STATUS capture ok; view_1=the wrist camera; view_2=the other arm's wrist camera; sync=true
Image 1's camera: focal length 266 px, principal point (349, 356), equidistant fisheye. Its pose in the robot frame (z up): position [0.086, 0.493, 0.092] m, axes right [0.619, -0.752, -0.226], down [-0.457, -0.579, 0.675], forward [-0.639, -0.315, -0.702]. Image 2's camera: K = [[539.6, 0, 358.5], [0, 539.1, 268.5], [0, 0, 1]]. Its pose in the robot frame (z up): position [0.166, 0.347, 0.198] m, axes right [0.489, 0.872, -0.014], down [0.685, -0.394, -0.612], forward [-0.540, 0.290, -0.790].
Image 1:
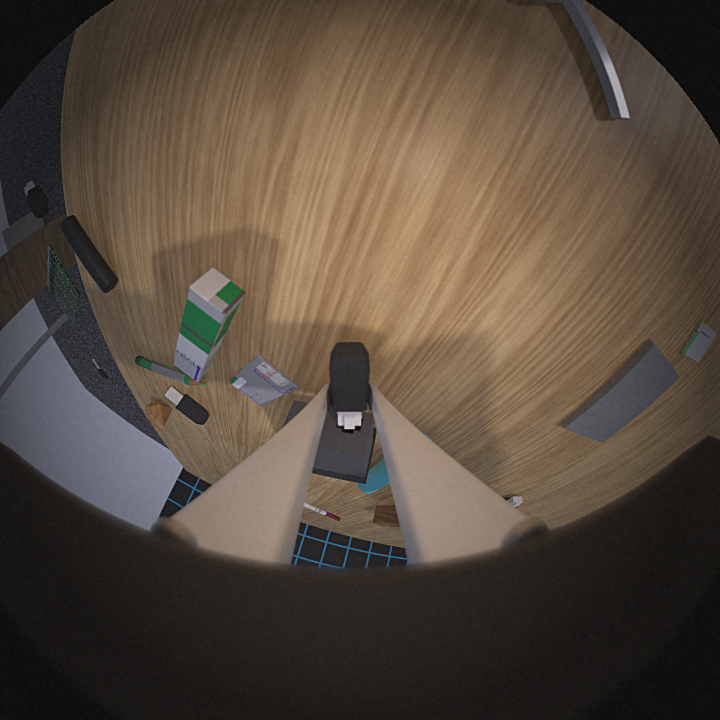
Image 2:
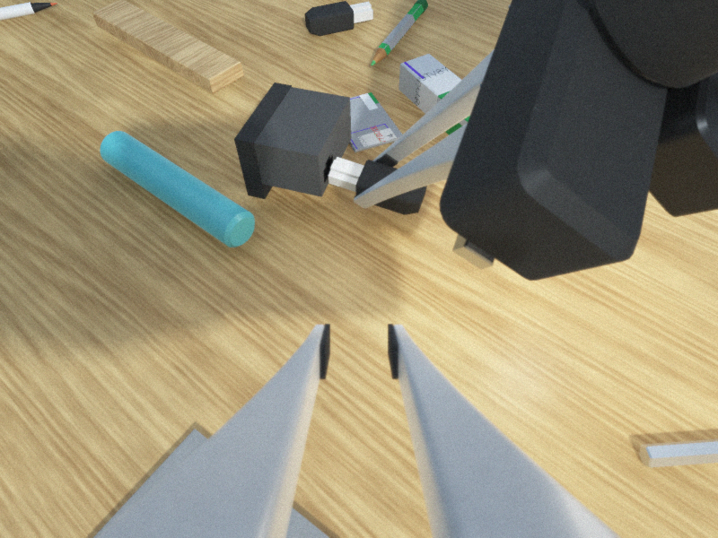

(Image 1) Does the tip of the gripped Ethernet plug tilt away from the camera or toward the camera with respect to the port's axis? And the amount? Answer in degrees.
5° toward
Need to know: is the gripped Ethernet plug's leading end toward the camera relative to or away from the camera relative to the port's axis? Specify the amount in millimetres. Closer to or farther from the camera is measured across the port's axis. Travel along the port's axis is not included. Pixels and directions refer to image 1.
0.1 mm away
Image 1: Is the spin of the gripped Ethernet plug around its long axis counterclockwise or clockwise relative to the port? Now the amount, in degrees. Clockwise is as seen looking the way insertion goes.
13° counterclockwise
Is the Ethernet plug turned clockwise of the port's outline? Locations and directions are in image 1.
No.
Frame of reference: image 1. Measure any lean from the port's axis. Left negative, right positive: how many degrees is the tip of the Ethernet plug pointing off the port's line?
-4°
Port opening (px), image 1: (349, 423)
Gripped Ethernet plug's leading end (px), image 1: (349, 420)
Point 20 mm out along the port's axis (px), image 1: (347, 400)
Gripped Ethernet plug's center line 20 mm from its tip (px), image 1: (349, 394)
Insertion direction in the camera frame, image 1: [0.06, 0.73, 0.68]
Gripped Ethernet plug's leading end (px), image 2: (332, 170)
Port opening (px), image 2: (328, 168)
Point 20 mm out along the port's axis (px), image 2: (367, 177)
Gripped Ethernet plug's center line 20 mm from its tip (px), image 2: (371, 182)
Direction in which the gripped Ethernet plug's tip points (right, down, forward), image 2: [-0.94, -0.32, 0.13]
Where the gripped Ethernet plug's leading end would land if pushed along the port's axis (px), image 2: (328, 169)
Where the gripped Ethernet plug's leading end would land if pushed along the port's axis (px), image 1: (349, 422)
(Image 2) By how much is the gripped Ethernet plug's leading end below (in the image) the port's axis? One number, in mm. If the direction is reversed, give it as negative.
0.1
